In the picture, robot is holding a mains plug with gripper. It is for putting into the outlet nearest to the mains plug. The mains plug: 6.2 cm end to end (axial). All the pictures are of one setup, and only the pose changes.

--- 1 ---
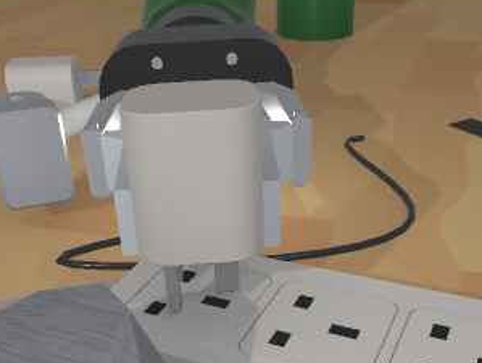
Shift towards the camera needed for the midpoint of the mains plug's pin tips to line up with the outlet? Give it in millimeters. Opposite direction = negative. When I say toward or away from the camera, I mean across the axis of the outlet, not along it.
-1.8
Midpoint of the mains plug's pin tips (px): [205, 291]

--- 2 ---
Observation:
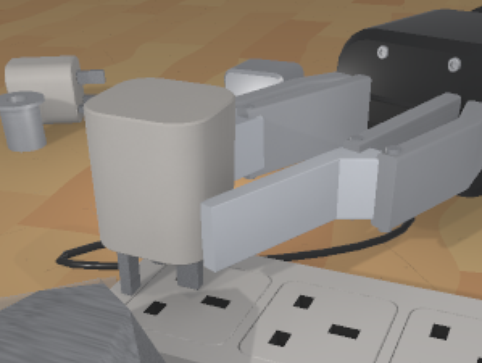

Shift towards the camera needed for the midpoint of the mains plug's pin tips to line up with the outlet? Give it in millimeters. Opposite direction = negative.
10.7
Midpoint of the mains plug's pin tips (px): [170, 281]

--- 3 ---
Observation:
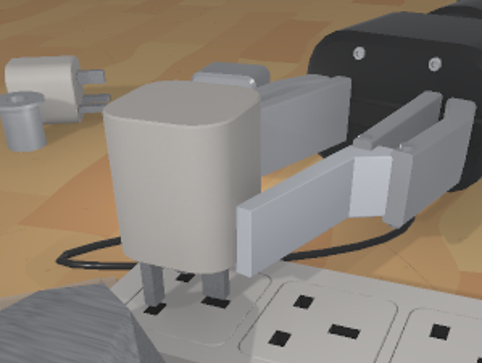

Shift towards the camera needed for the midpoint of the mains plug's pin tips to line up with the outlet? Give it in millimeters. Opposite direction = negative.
0.2
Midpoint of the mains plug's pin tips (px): [196, 291]

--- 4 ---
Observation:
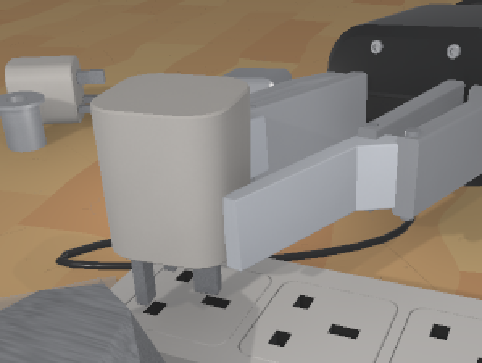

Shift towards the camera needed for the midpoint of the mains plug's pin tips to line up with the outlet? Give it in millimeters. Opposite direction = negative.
-1.9
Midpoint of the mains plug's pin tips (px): [187, 287]

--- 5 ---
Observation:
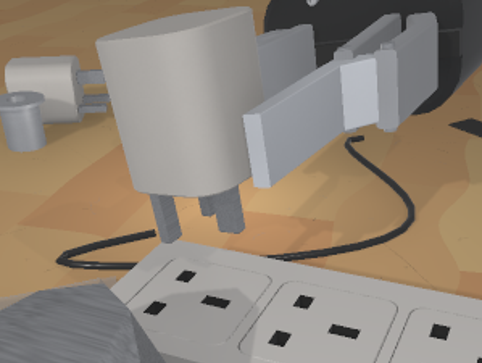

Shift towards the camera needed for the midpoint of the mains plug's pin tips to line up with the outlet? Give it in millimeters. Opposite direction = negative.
10.6
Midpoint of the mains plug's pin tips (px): [214, 228]

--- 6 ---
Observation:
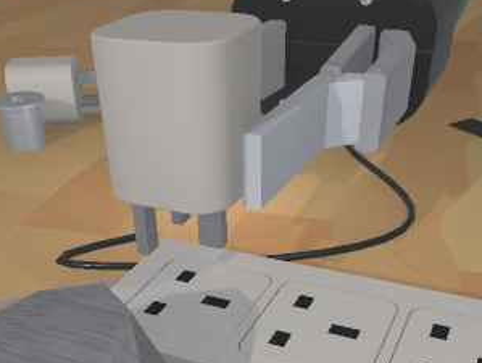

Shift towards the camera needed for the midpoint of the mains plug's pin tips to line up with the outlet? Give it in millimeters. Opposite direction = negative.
0.0
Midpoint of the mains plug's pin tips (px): [192, 240]

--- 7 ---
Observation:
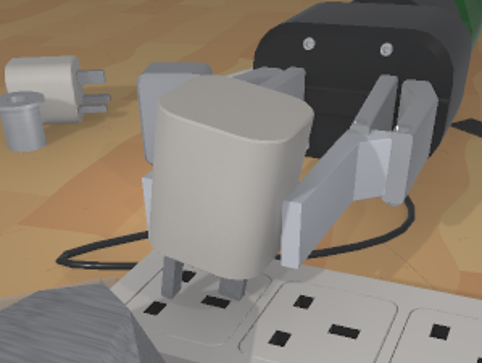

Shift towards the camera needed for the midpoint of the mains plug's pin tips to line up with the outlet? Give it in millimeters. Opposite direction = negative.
1.7
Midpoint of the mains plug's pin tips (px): [211, 287]

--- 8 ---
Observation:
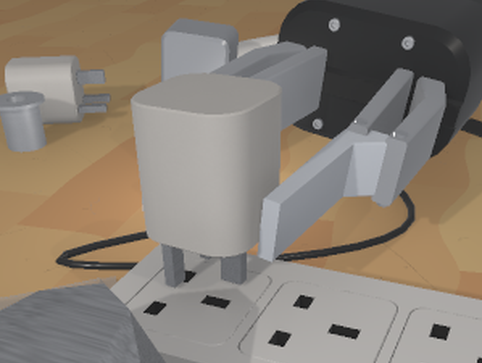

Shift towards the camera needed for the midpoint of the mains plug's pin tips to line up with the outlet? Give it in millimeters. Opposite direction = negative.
11.9
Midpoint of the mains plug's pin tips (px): [215, 275]
